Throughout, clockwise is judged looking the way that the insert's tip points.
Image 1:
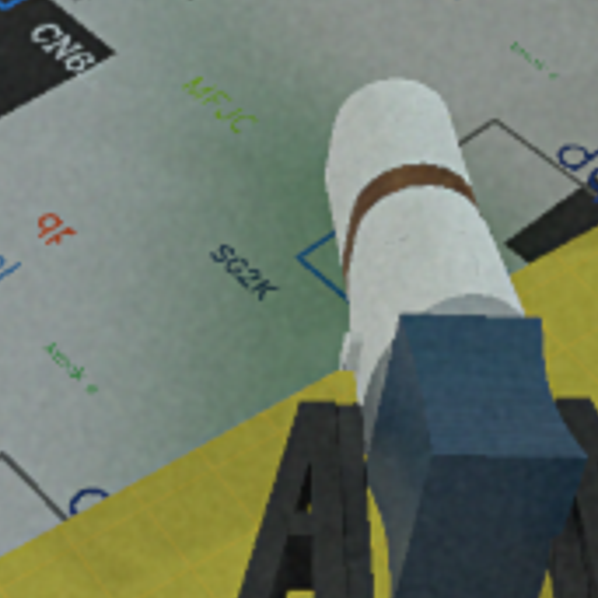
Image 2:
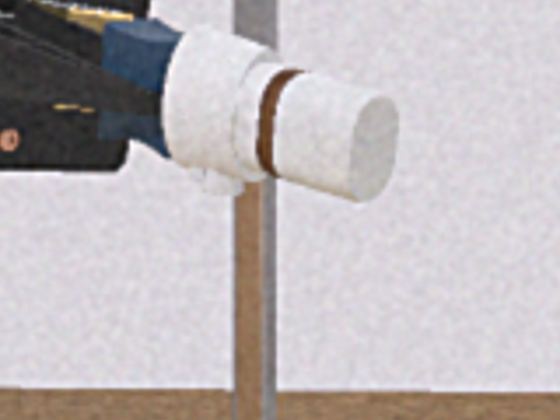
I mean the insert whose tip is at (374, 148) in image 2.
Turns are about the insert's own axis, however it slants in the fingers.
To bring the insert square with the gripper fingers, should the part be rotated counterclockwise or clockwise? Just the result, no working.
counterclockwise
